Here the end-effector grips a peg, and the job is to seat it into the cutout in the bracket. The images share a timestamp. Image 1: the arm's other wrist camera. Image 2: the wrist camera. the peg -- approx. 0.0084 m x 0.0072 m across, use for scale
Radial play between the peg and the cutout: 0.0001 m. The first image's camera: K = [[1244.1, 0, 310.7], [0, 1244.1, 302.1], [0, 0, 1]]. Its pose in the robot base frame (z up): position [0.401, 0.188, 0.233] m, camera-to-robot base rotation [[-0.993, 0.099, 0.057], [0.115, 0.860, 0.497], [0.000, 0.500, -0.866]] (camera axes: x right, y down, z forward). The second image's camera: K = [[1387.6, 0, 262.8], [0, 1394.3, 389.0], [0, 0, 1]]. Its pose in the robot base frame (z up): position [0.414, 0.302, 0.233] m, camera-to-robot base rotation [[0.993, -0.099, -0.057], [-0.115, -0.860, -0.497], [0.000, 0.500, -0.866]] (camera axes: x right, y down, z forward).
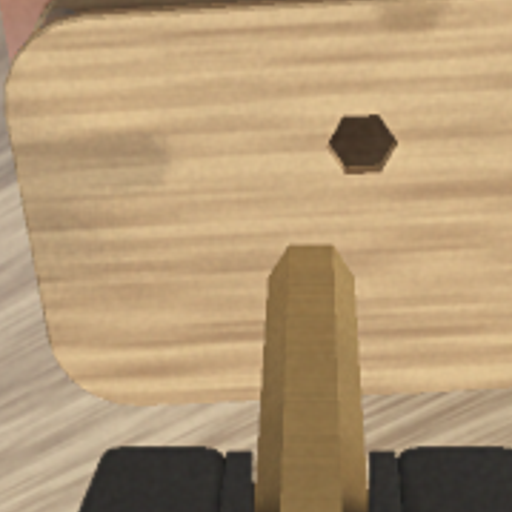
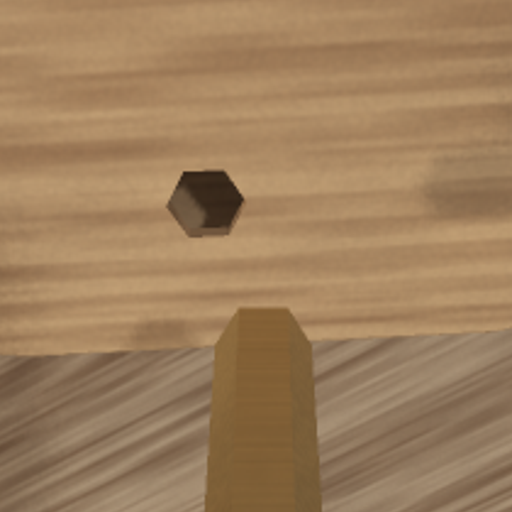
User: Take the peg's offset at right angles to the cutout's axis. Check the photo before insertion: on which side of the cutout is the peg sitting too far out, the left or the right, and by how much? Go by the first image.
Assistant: The left, 6.1 mm
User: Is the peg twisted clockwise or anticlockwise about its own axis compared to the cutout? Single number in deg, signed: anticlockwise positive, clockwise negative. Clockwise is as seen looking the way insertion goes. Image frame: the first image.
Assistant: -3
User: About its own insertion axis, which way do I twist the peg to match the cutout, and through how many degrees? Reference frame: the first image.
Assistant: Counterclockwise, through 3 degrees.
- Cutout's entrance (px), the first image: (362, 145)
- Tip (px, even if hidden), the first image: (311, 274)
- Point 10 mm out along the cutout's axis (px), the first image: (365, 179)
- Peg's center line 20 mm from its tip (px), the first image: (311, 390)
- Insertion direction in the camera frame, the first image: [0.00, -0.50, 0.87]
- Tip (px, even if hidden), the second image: (263, 342)
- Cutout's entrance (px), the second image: (206, 204)
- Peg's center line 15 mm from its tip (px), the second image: (263, 434)
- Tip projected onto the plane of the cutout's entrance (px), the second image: (263, 201)
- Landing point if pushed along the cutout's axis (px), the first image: (311, 147)
